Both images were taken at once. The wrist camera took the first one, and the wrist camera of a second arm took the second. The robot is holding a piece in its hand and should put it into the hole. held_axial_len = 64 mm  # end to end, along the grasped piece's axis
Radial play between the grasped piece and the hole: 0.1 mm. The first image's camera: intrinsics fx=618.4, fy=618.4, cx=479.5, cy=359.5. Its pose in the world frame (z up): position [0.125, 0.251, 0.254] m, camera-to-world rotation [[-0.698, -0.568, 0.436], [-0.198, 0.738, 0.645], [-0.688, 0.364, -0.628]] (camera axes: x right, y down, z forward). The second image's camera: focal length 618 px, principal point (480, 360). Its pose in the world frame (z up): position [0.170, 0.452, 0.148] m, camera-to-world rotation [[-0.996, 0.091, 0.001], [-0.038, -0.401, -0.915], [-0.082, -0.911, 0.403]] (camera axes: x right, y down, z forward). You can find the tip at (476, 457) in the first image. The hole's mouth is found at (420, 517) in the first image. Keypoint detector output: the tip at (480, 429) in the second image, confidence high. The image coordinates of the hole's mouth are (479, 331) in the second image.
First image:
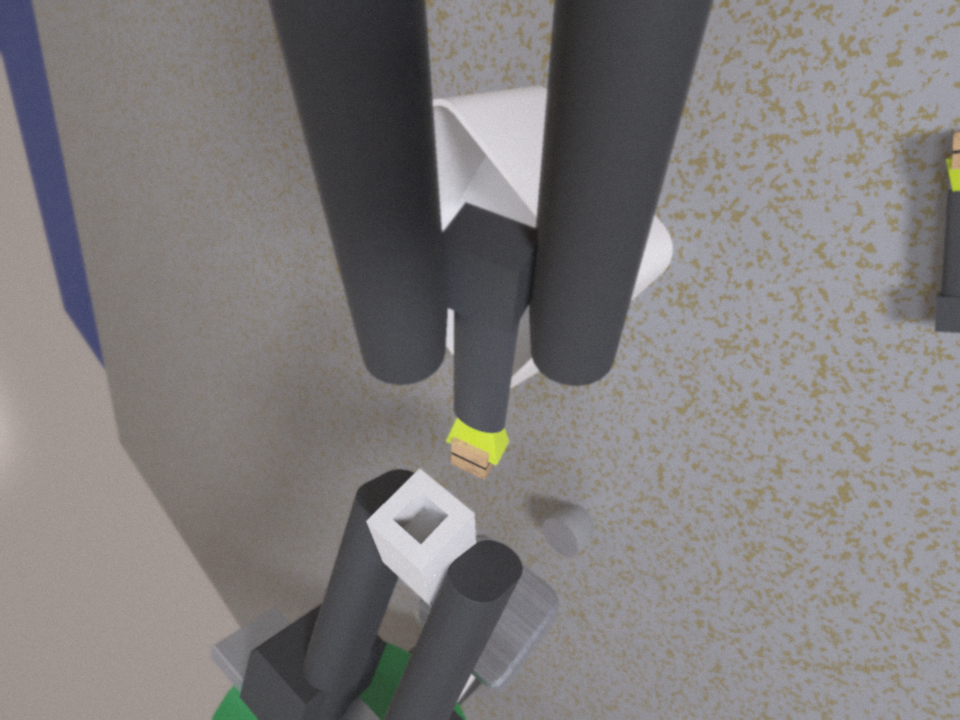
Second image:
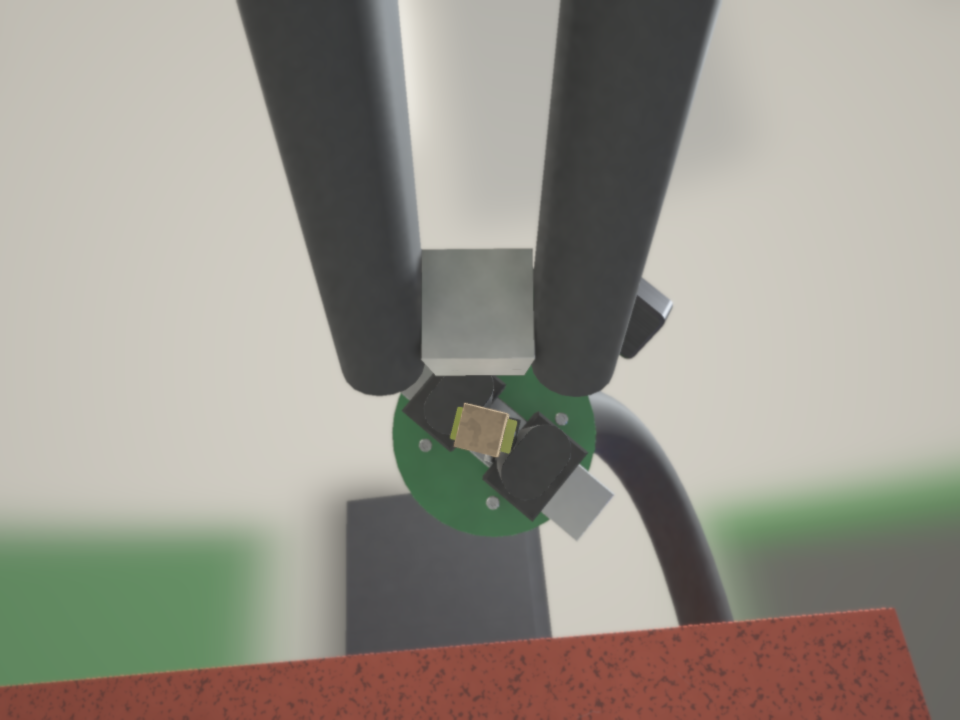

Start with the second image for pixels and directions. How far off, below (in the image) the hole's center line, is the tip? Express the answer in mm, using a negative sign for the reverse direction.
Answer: 17.0

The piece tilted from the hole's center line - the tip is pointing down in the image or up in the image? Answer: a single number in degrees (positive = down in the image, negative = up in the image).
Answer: 0

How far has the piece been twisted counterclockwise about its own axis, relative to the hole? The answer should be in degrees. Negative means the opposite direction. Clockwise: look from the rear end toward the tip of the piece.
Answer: 14

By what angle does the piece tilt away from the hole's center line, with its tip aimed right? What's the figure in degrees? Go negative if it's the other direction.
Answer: -4

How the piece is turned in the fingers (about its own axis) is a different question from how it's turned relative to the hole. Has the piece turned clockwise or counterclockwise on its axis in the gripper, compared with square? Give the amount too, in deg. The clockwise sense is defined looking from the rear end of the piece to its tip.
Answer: Clockwise, 26°
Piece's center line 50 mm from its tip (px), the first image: (486, 307)
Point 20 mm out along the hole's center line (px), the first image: (410, 471)
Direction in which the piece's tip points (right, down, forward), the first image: [-0.03, 0.56, 0.83]
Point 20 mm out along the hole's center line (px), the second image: (480, 347)
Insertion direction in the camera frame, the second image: [-0.01, -0.12, -0.99]
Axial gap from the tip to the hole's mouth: 0.8 mm
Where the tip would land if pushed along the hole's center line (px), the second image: (480, 429)
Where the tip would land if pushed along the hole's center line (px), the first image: (476, 459)

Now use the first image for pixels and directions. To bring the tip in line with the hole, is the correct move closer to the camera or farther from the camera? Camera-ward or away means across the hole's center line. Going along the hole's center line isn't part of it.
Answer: Closer

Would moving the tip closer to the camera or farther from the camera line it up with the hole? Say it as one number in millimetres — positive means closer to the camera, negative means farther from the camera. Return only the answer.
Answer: 11.2
